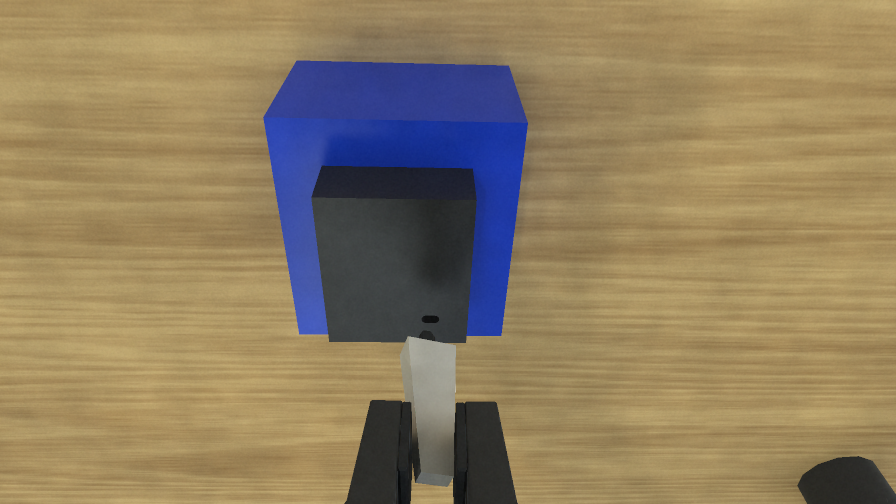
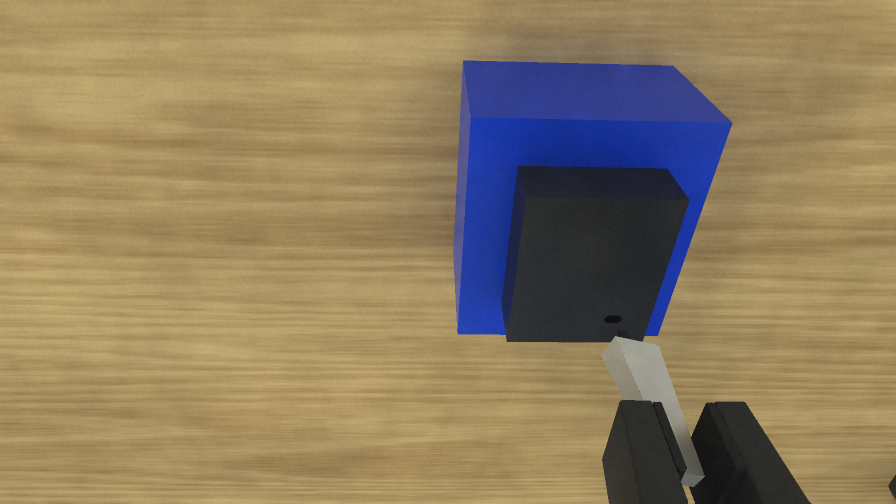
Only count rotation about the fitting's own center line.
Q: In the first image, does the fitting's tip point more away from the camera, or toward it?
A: Away

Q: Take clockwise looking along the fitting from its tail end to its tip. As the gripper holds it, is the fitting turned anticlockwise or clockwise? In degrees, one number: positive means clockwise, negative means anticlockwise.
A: 18
